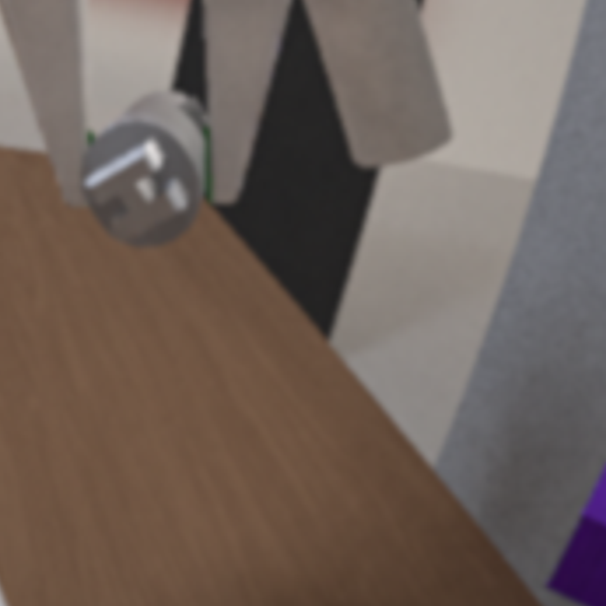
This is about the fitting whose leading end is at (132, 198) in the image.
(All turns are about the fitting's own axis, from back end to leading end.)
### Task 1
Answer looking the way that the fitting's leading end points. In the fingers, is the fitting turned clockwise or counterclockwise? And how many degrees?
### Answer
clockwise, 28°
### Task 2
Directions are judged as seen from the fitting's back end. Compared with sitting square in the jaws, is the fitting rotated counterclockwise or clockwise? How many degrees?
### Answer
clockwise, 28°
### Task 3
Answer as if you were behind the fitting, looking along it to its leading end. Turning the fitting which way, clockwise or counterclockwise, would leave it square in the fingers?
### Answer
counterclockwise
